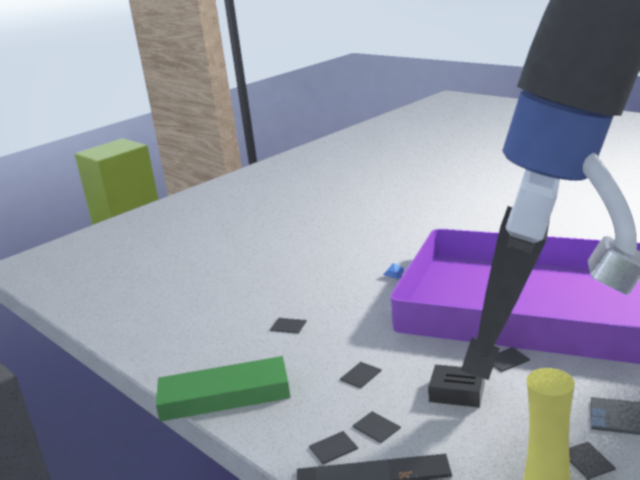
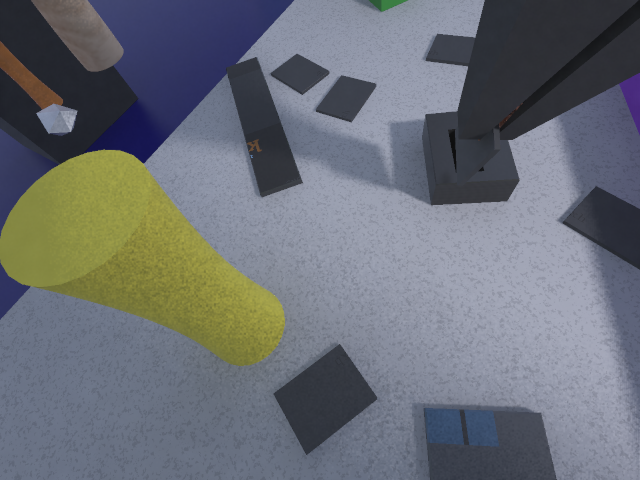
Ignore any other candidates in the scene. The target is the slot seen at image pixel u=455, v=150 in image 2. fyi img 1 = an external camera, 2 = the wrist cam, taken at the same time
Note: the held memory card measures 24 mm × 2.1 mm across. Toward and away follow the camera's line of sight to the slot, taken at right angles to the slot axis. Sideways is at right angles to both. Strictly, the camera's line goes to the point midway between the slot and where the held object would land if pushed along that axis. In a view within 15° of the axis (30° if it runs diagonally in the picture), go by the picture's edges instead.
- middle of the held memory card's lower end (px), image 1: (474, 375)
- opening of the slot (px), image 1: (459, 381)
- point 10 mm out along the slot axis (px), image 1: (458, 372)
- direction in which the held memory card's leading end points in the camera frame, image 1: [-0.20, 0.90, 0.39]
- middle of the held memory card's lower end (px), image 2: (458, 157)
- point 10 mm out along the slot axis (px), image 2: (460, 133)
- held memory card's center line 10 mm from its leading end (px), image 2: (468, 146)
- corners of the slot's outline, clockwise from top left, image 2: (447, 129), (456, 128), (464, 172), (455, 172)
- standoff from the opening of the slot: 10.5 mm
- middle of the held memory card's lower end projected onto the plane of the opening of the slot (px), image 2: (453, 174)
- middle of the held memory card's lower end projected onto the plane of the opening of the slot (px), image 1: (474, 385)

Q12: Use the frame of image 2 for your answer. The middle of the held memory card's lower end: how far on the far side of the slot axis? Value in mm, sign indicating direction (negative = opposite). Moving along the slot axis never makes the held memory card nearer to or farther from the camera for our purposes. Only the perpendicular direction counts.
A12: -13.4

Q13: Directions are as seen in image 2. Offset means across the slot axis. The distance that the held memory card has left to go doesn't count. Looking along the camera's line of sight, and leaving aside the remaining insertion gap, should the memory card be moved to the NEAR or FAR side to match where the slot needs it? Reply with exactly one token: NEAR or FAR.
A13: FAR

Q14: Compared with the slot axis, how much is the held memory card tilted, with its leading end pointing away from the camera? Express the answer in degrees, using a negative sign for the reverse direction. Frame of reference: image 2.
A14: 13.2

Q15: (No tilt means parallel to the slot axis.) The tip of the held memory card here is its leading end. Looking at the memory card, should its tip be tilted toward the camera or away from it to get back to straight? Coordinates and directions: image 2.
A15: toward

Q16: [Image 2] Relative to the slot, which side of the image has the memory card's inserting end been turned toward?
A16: Left

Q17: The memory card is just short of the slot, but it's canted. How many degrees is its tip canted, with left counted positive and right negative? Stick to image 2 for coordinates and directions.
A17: +11.7°
